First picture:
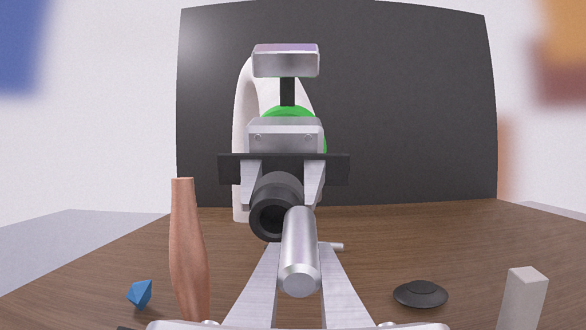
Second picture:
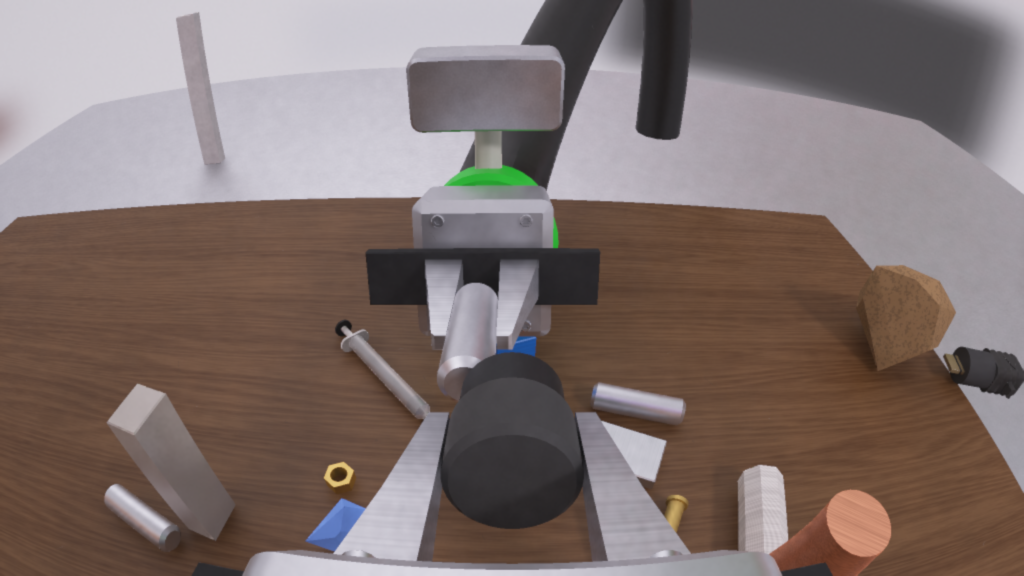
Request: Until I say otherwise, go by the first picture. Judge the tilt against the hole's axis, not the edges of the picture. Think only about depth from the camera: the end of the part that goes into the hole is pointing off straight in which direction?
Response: Away from the camera
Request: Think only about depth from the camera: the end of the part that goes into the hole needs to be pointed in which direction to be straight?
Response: Toward the camera
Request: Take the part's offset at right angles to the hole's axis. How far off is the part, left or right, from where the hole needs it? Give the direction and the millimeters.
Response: 11.4 mm right
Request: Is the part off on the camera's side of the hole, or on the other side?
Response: the camera's side
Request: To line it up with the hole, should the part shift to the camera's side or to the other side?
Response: the other side
